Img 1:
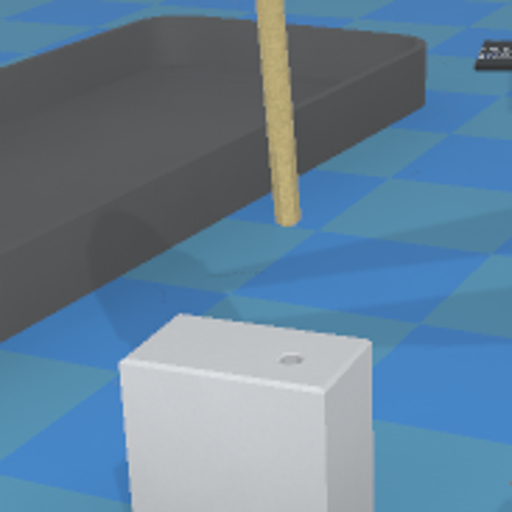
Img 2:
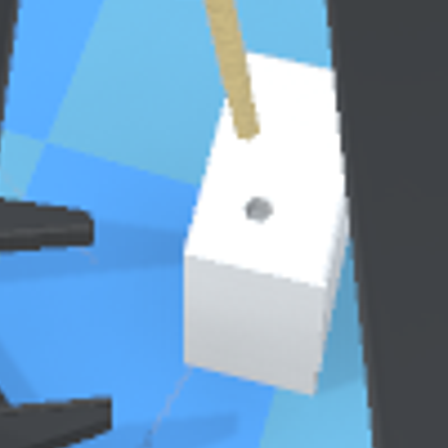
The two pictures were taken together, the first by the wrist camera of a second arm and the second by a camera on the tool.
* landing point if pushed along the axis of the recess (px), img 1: (293, 364)
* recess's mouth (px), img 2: (258, 208)
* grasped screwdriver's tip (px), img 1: (288, 221)

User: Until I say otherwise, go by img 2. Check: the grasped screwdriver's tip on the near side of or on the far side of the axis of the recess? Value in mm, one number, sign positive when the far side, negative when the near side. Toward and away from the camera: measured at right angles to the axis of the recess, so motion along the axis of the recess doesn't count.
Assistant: -0.6

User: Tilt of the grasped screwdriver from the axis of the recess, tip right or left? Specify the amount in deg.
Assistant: right, 8 degrees
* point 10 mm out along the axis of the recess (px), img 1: (288, 286)
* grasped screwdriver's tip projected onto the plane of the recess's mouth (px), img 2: (243, 212)

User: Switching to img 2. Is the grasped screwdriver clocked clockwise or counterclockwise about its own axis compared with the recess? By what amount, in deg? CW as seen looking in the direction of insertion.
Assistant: Hard to tell from this view: somewhere between 35 degrees clockwise and 5 degrees counterclockwise. I'd look again from closer, or from another side.
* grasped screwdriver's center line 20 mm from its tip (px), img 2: (225, 28)
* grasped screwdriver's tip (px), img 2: (247, 129)
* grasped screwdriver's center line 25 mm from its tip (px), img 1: (271, 20)
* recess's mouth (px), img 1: (291, 358)

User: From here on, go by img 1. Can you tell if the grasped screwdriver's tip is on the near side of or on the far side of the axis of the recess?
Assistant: near side
